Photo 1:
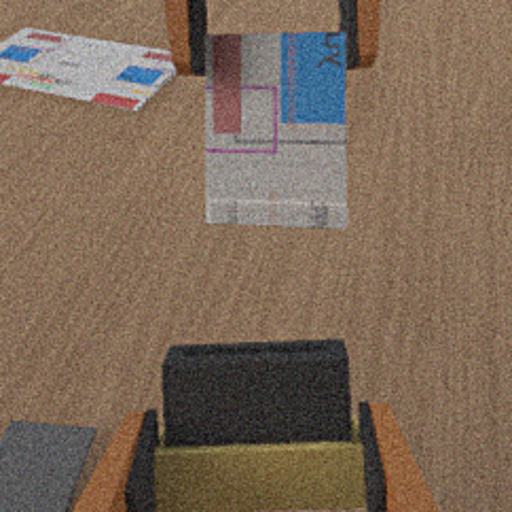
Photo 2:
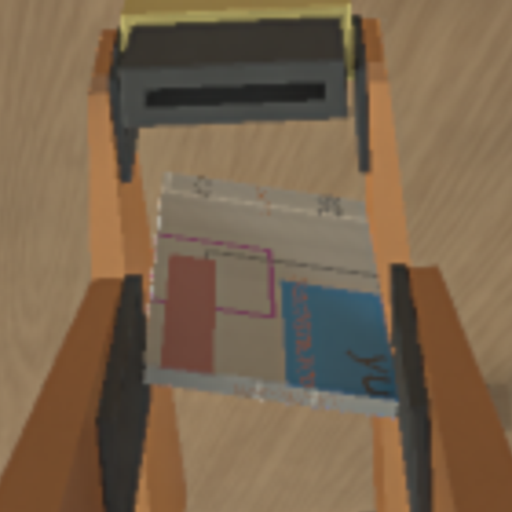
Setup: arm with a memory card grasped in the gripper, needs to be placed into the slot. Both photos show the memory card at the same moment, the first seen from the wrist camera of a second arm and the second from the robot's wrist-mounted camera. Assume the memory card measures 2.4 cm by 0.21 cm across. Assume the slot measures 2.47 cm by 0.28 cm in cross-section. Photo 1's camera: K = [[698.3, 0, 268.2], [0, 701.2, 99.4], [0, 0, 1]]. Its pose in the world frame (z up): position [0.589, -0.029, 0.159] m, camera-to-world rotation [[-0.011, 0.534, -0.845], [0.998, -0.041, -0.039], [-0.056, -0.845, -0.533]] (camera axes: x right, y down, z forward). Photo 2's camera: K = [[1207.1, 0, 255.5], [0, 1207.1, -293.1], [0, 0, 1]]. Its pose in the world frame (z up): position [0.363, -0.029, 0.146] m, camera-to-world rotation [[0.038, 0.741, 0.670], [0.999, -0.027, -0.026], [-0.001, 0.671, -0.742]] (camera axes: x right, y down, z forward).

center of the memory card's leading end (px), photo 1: [275, 225]
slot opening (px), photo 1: [255, 350]
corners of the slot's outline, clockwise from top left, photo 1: [184, 349], [327, 344], [329, 350], [182, 355]
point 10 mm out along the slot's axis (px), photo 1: [253, 291]
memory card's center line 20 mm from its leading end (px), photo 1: [274, 105]
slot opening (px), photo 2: [234, 95]
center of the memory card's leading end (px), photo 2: [263, 193]
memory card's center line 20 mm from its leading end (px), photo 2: [267, 305]
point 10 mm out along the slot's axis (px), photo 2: [230, 133]
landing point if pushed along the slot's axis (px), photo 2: [265, 103]
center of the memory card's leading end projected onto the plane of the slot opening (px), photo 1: [280, 352]
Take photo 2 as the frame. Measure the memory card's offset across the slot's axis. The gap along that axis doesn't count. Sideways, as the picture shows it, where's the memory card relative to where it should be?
Too far right
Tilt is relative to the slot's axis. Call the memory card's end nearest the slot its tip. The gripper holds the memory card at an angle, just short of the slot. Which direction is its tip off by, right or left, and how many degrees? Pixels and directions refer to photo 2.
Left, 2 degrees
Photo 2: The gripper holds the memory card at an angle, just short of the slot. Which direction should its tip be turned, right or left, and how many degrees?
Right, 2 degrees
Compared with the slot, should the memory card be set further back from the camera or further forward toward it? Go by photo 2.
Further forward
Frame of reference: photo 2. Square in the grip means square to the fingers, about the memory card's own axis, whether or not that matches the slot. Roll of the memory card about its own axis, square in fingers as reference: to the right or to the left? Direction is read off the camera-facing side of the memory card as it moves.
right
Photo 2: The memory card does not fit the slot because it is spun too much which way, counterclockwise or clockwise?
clockwise
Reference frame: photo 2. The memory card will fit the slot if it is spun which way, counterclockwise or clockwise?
counterclockwise
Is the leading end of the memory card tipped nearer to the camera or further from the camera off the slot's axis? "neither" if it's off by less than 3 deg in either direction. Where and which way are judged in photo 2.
neither
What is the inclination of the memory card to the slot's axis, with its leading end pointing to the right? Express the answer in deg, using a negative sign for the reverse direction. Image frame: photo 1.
-2
